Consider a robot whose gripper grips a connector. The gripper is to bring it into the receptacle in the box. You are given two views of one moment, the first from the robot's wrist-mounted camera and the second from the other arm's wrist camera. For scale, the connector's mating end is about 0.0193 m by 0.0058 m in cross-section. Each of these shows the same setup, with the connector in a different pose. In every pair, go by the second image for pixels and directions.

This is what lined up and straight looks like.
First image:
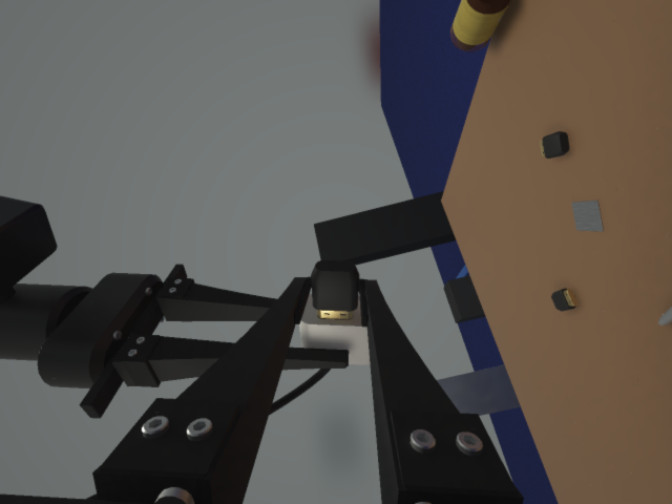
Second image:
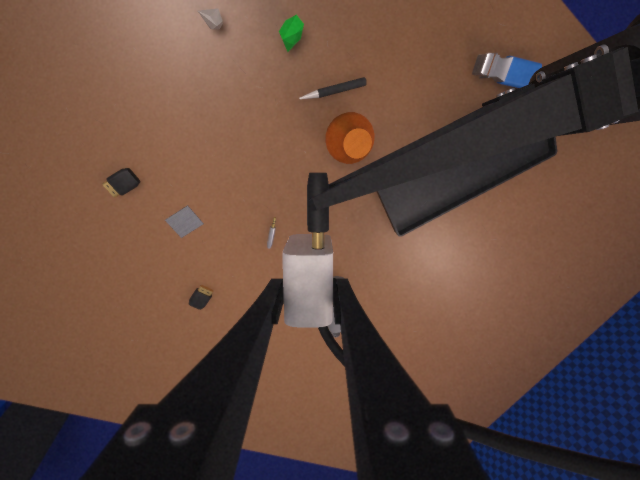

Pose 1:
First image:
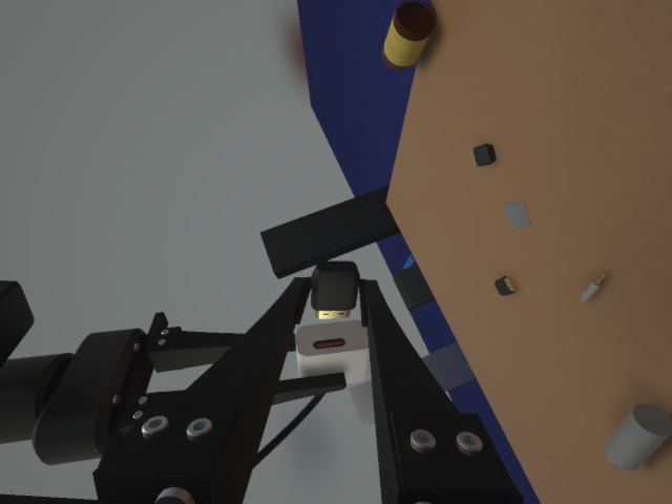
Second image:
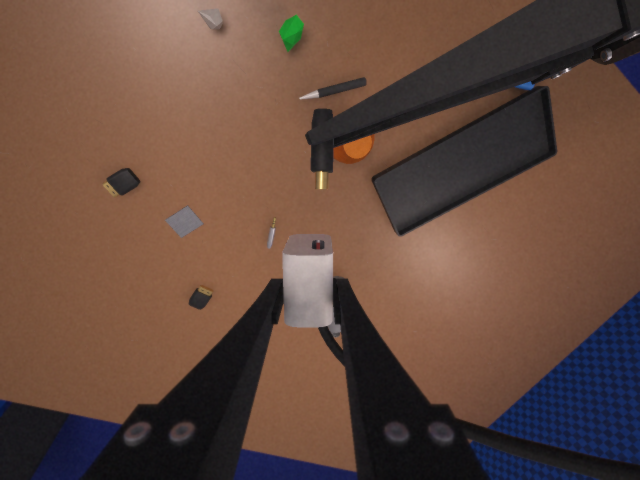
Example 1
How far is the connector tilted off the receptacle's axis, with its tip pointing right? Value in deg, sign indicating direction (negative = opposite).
-1.3
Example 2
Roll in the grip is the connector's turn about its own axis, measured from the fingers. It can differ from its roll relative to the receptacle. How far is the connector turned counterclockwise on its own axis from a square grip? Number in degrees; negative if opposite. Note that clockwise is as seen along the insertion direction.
8.7
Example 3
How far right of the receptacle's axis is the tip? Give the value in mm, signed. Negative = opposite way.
1.8
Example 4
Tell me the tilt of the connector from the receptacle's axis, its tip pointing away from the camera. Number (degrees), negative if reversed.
-3.3

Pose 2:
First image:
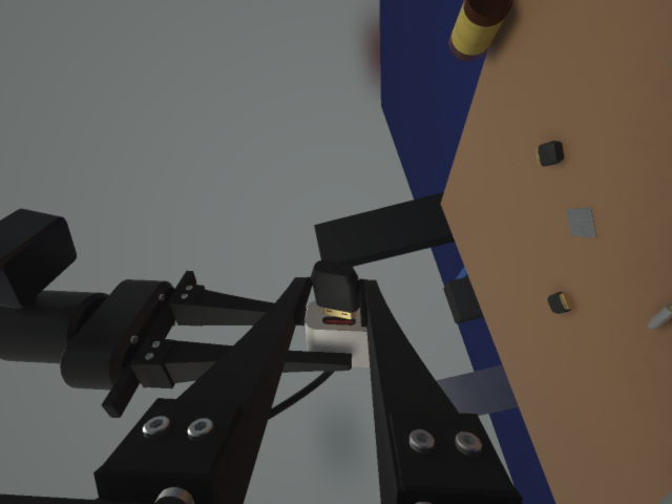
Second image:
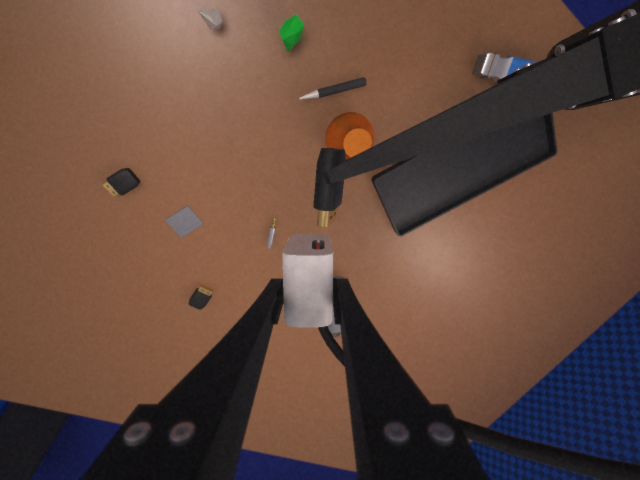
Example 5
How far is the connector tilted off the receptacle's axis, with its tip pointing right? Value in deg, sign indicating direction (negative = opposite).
-5.1
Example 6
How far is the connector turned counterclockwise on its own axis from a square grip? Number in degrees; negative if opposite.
-14.9
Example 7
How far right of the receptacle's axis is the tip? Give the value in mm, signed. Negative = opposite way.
4.0
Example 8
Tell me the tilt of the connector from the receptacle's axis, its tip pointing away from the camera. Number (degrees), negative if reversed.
5.1

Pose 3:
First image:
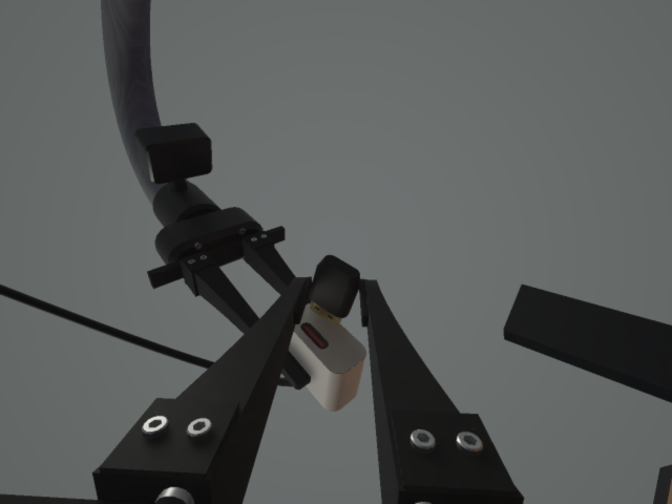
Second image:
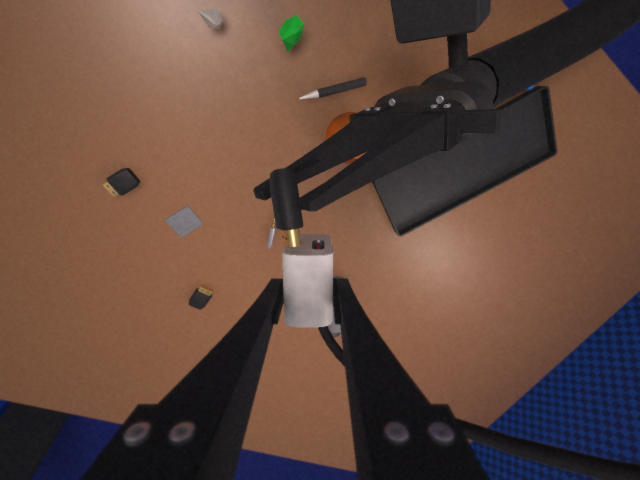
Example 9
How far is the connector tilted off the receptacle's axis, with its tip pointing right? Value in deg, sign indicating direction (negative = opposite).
7.7
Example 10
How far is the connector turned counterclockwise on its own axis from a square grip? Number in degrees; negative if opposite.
-29.0
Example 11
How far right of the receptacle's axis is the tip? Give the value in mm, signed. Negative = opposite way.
-12.6
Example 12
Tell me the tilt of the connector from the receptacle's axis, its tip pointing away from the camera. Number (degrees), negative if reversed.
-5.9

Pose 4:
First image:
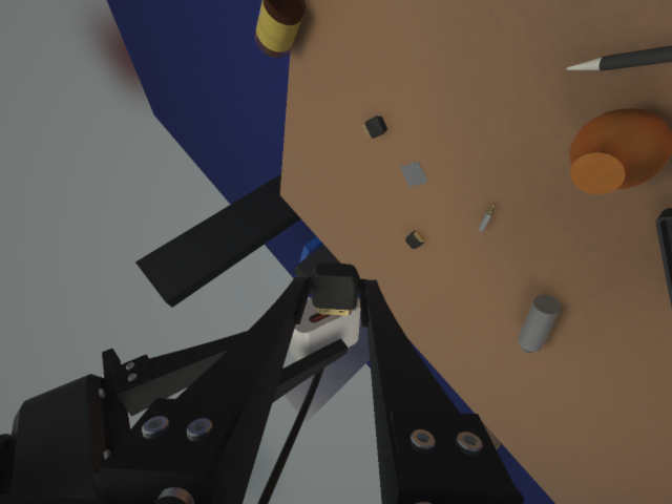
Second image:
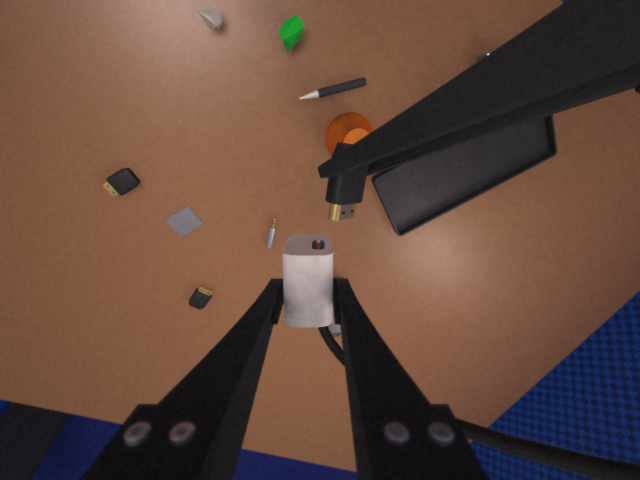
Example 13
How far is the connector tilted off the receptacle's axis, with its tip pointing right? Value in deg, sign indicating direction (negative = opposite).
-8.3
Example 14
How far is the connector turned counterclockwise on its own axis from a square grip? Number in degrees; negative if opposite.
-0.1
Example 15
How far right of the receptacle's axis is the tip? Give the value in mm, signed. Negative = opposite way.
11.2
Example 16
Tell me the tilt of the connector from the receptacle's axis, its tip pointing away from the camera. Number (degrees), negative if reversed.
3.6
